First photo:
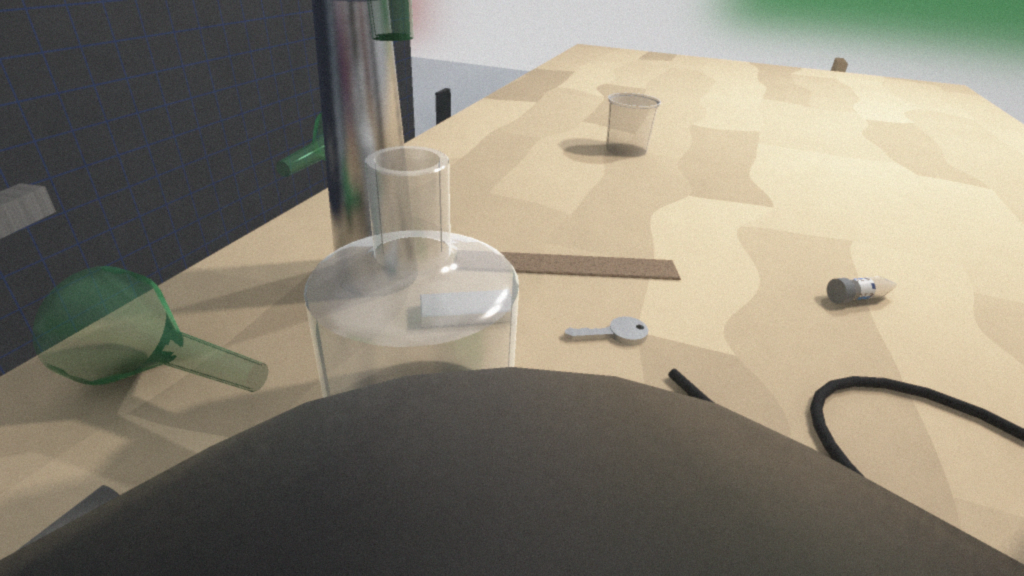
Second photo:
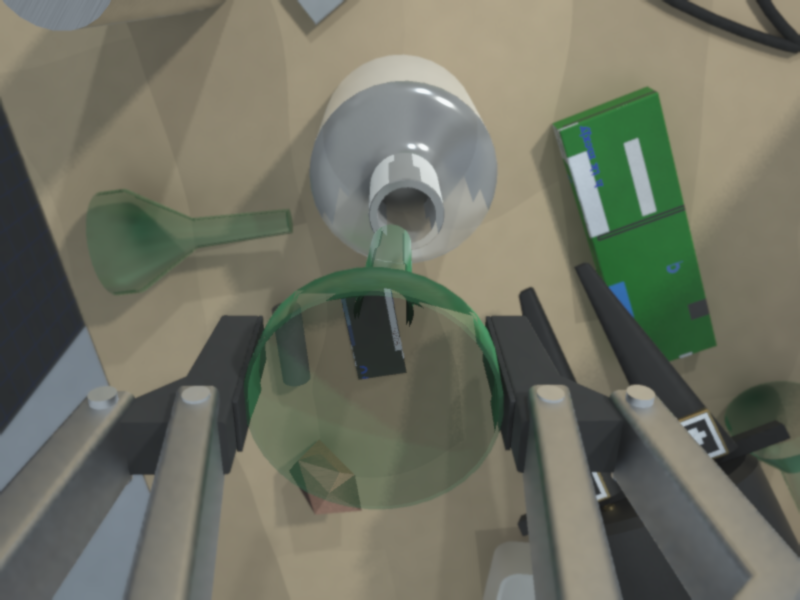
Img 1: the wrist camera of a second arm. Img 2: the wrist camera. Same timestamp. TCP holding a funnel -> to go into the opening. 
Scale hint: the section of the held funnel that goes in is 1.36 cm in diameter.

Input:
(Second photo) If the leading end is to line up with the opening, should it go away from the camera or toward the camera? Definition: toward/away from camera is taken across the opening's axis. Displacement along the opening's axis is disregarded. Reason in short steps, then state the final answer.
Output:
The second photo: leading end at (391, 243), opening at (406, 215)
The first photo: leading end at (393, 38), opening at (407, 159)
Let g be the gap along the axis, d the offset away from the second photo's camera, and s the offset to the right in the second photo
s ≈ -4.9 mm
In the second photo it looks 7.2 mm out along the axis: 0.34 g + 0.94 d + 0.03 s = 7.2
In the first photo it looks 31.7 mm out along the axis: 0.94 g - 0.28 d - 0.2 s = 31.7
Solving: g = 31.6 mm, d = -3.6 mm
Answer: away
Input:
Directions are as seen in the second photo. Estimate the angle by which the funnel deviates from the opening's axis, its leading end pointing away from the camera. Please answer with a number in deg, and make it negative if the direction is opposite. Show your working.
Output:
If it were straight, the funnel would be seen about 22° from end-on
It's seen about 22° from end-on
Its rear end leans 22 - 22 = 0°
Answer: 0
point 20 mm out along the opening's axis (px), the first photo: (403, 88)
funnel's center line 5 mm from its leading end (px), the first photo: (391, 17)
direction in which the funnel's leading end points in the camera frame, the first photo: [-0.01, 0.86, 0.51]
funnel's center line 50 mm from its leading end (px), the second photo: (381, 328)
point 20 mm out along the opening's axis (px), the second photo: (408, 238)
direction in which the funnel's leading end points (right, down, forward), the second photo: [0.03, -0.43, 0.90]
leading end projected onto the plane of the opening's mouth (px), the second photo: (390, 205)
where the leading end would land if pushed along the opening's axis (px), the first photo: (400, 152)
